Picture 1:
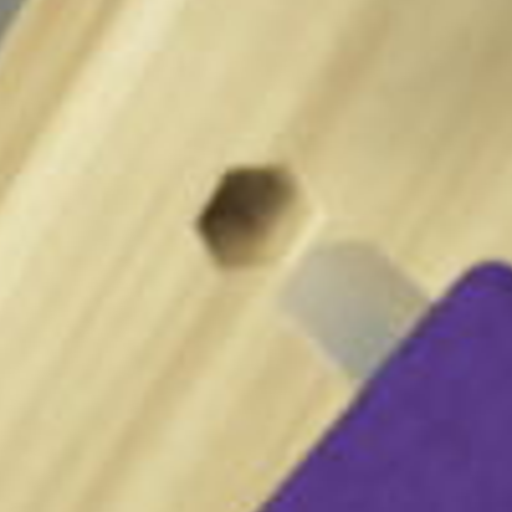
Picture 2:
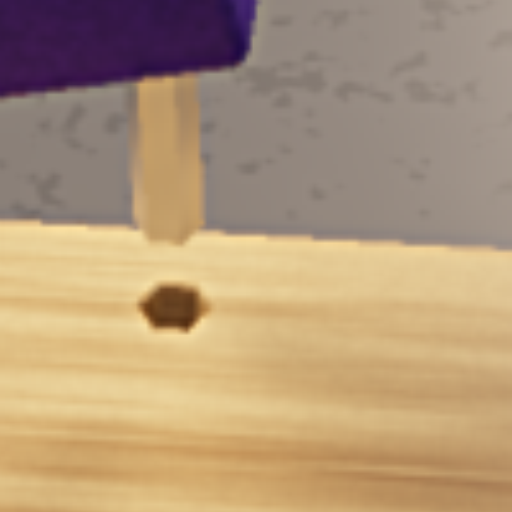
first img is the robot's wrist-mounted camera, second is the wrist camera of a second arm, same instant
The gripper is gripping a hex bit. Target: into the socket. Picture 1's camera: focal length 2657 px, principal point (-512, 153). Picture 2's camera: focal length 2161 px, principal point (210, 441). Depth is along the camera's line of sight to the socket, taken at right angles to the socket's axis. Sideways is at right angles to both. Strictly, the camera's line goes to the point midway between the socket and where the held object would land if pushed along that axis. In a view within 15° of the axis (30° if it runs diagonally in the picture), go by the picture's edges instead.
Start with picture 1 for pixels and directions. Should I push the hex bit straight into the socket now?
Yes. It's lined up and straight, so guide it straight in.
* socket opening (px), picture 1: (258, 218)
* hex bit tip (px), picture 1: (330, 289)
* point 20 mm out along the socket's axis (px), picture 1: (461, 411)
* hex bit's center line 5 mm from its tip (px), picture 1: (380, 337)
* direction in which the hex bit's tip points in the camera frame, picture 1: [-0.09, -0.33, 0.94]
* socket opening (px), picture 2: (174, 306)
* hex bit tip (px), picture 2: (169, 227)
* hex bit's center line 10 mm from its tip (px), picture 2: (163, 119)
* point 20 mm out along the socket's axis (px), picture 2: (163, 97)
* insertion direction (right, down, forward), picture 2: [0.03, 0.68, 0.73]
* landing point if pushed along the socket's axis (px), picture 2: (173, 306)
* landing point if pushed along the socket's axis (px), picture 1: (257, 219)
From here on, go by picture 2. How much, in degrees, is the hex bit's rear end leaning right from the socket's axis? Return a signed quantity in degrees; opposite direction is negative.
0
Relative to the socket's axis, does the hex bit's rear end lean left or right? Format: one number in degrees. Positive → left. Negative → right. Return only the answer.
0
